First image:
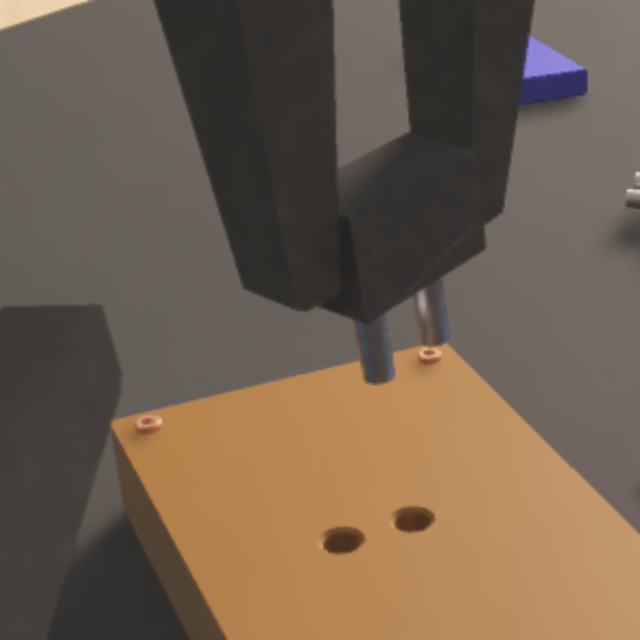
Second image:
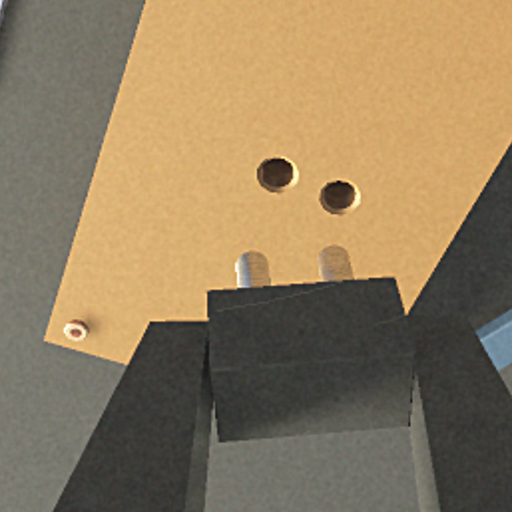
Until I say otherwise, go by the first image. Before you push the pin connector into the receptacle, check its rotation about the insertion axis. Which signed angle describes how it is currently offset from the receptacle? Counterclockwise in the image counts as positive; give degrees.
+23.5°
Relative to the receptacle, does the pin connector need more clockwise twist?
Yes.
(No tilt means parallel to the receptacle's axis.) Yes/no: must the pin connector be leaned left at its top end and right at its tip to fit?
no
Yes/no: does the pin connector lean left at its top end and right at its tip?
yes
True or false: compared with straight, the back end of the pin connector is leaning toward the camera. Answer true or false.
true
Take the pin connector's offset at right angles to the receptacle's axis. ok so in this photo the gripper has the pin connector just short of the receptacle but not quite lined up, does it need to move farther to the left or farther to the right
farther to the left
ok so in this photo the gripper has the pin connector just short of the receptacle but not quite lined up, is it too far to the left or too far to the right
too far to the right
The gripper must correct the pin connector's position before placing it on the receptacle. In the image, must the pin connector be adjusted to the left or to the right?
To the left
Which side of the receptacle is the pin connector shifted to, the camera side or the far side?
The camera side, 2 mm.
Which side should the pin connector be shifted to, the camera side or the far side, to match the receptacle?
The far side, 2 mm.
